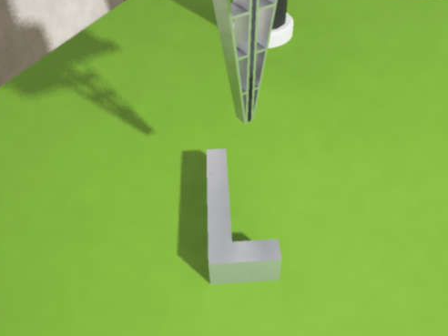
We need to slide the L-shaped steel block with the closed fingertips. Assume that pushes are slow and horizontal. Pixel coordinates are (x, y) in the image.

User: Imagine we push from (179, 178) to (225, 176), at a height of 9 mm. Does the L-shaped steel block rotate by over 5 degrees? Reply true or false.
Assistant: true
